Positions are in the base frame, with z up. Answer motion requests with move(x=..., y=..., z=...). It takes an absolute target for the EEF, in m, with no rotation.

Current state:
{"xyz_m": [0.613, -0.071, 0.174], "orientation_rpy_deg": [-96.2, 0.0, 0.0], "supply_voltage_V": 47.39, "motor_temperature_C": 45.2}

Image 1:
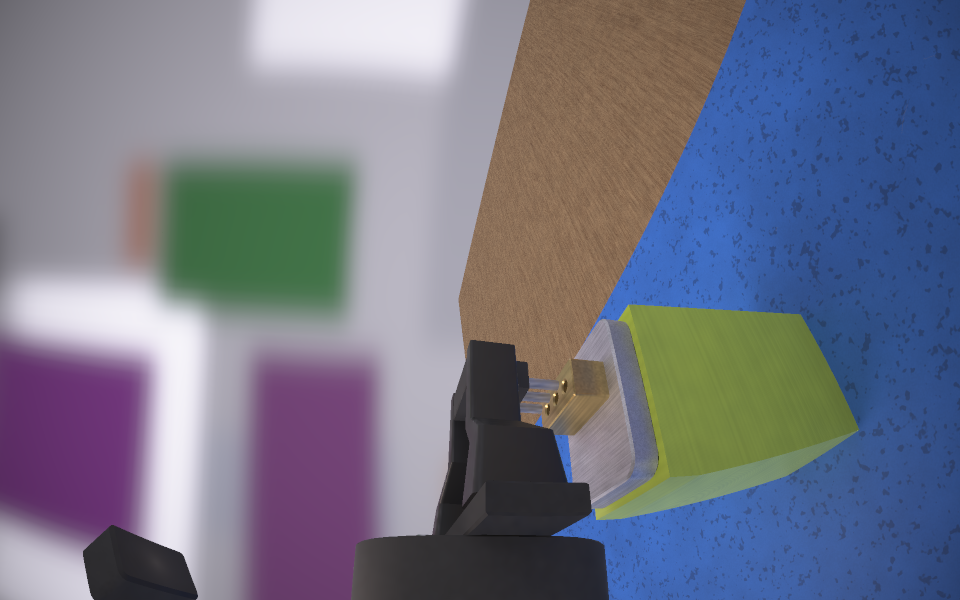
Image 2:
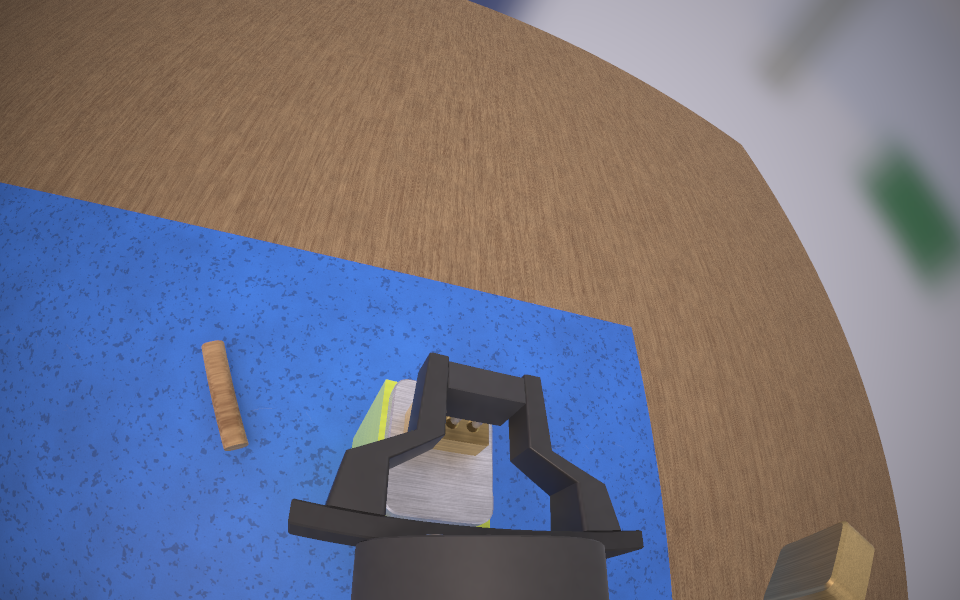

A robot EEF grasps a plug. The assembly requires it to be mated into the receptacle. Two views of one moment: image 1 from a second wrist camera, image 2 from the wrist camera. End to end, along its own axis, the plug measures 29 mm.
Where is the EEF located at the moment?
[0.613, -0.071, 0.174]
